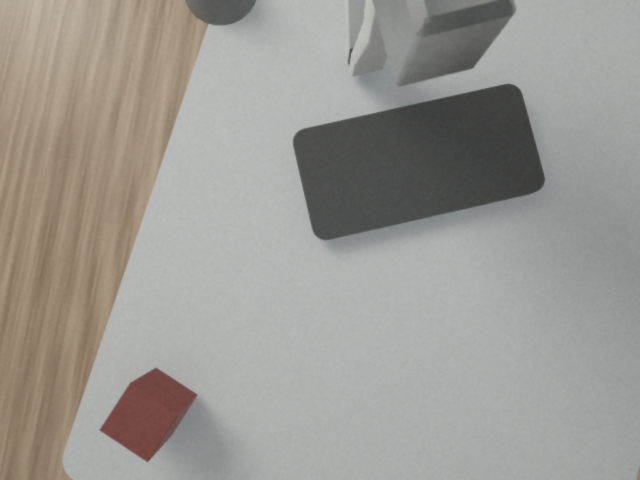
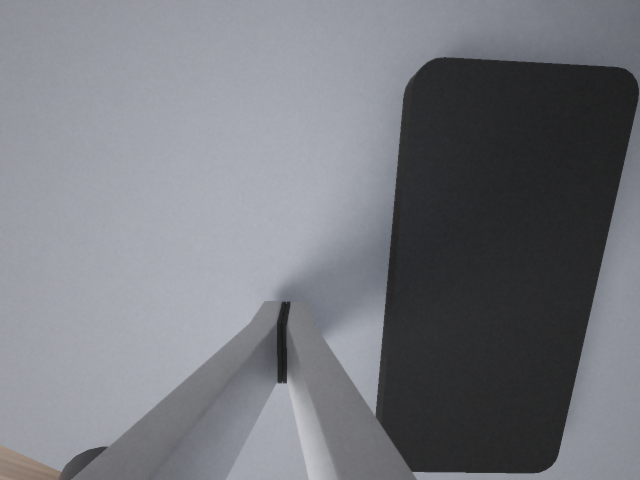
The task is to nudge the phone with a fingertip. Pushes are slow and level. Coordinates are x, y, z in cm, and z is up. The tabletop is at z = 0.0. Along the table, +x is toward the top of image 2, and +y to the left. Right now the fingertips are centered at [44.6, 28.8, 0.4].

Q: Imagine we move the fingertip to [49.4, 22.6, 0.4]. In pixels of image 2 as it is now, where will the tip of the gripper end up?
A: [448, 210]

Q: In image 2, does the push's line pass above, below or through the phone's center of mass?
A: Above it

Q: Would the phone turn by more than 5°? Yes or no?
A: Yes
